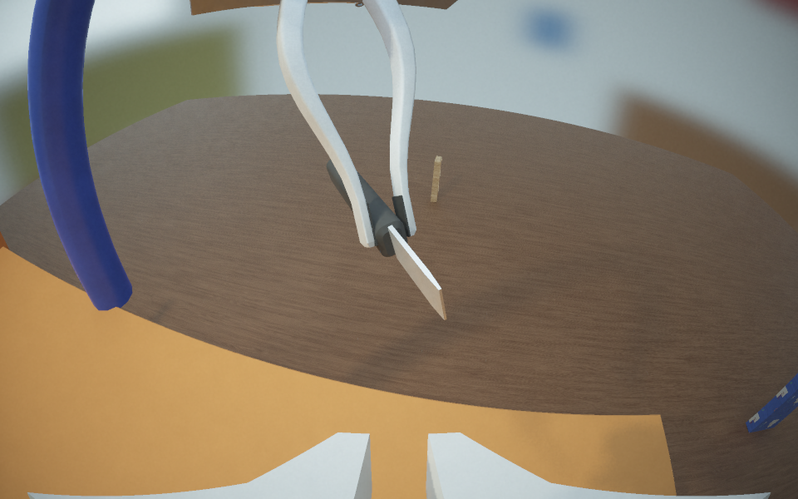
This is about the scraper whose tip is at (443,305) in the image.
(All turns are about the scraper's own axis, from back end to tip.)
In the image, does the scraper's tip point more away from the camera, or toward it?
toward
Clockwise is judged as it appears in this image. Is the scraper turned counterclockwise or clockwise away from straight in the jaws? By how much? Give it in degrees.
counterclockwise, 15.8°
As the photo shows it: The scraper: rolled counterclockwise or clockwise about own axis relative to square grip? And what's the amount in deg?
counterclockwise, 15.8°
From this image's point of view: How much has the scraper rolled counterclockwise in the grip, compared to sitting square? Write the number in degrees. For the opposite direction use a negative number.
15.8
